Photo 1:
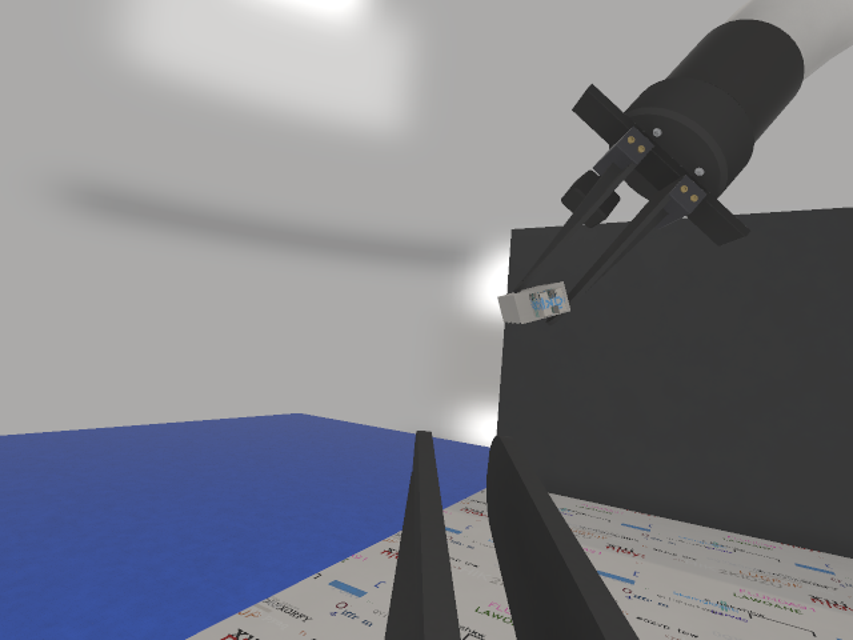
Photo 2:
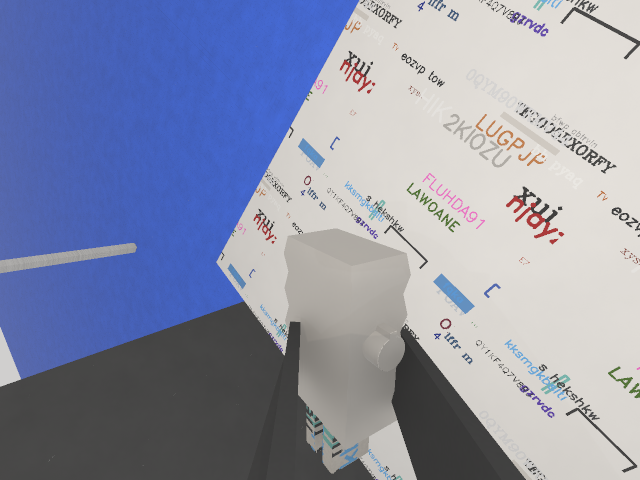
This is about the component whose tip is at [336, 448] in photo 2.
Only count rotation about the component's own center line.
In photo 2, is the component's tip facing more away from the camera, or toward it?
Away

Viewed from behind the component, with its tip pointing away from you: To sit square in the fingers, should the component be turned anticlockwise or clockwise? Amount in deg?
Clockwise, 32 degrees

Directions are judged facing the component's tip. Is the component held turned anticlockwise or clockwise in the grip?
Clockwise

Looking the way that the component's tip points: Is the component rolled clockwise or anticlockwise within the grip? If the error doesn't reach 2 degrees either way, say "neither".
Anticlockwise

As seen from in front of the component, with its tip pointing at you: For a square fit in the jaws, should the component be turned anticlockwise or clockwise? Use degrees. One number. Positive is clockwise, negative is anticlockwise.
-32
